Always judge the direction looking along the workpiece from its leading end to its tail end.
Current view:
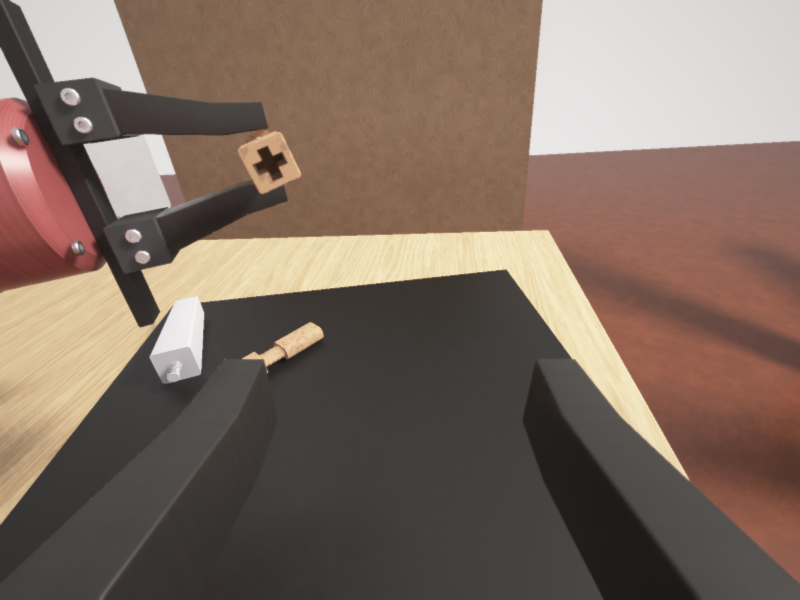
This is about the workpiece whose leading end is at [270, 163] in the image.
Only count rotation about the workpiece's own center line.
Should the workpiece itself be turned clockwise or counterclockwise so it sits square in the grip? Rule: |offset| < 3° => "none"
Clockwise
